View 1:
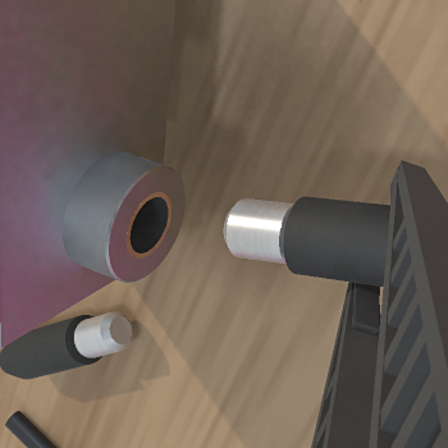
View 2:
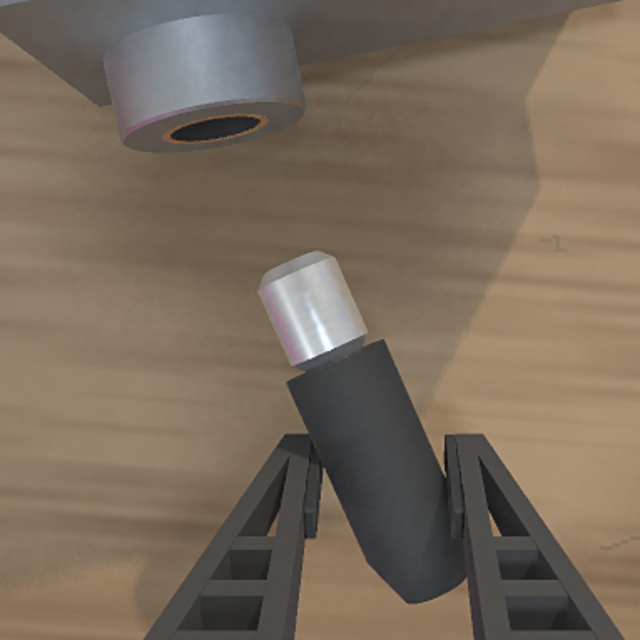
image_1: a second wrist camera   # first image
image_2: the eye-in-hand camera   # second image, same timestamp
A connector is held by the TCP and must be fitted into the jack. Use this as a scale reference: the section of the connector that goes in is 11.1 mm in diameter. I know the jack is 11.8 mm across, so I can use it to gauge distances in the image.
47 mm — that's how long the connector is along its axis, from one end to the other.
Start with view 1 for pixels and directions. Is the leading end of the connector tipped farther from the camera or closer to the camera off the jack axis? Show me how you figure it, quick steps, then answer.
If it were straight, the connector would be seen about 64° from end-on
It's seen about 59° from end-on
Its back end leans 64 - 59 = 5° closer to the camera, so its leading end points farther from the camera
Answer: Farther
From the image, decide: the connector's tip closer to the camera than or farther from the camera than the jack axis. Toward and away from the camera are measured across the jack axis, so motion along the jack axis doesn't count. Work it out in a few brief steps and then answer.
View 1: leading end at [234, 226], jack at [149, 225]
View 2: leading end at [291, 262], jack at [215, 129]
Let g be the gap along the axis, d the offset away from view 1's camera, and s the offset downward in view 1
s ≈ -5.3 mm
In view 1 it looks 14.3 mm out along the axis: 0.85 g + 0.52 d + 0.01 s = 14.3
In view 2 it looks 6.1 mm across the axis (right is positive): -0.41 d - 0.91 s = 6.1
Solving: g = 18.8 mm, d = -3.1 mm
Answer: Closer
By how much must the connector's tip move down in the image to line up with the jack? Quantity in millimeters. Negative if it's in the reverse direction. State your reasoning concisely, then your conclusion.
Leading end at [234, 226], jack at [149, 225]
Gap along the axis ≈ 18.6 mm
Pushed straight in, it lands at [152, 196]
Its miss has a component of 27.6 px up in the image
Scale that way ≈ 5.16 px/mm
Offset = 27.6 / 5.16 = 5.3 mm
Answer: 5.3
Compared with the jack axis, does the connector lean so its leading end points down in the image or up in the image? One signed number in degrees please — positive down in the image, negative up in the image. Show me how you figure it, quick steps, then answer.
Leading end at [234, 226]
20 mm back along its center line: [332, 239]
If it were straight, that would be at [330, 261]
The difference has a component of 21.6 px up in the image
At about 5.6 px/mm, that's 21.6 / 5.6 = 3.9 mm
Its back end leans asin(3.9 / 20) = 11° that way, so its leading end points down in the image
Answer: 11
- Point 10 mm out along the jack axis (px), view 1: [192, 241]
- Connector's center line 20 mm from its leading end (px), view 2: [353, 402]
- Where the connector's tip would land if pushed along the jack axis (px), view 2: [262, 120]
